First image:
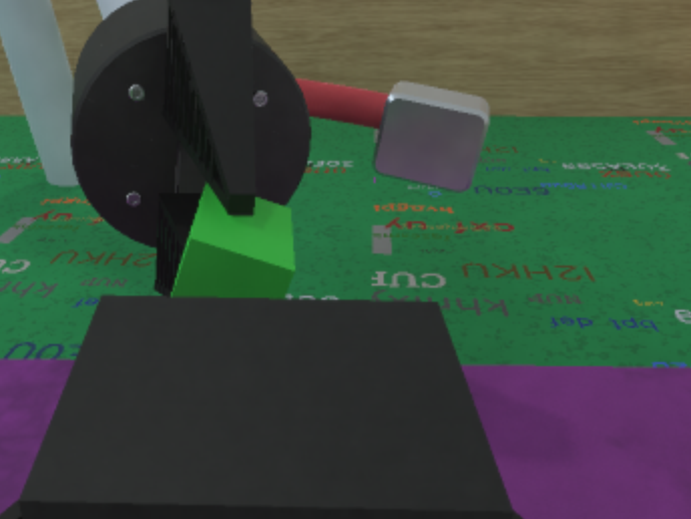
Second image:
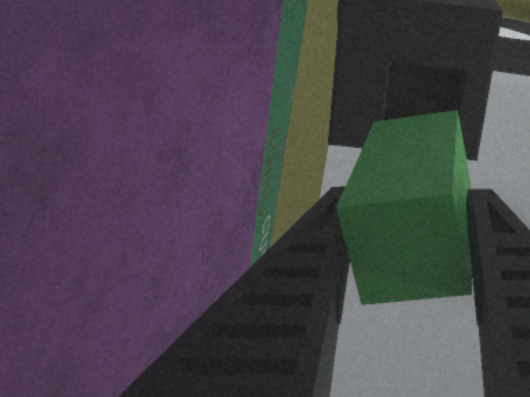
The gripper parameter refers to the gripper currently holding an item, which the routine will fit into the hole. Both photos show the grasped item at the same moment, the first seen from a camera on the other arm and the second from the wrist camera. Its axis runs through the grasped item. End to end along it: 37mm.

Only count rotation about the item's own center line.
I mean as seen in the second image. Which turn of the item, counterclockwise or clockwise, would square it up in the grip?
Clockwise

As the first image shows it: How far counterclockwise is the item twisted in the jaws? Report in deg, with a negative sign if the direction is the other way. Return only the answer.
-12

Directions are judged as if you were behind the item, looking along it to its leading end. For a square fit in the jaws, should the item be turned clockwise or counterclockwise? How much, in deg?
12° clockwise

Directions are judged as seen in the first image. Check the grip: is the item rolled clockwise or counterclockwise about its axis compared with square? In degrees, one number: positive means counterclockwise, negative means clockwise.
-12
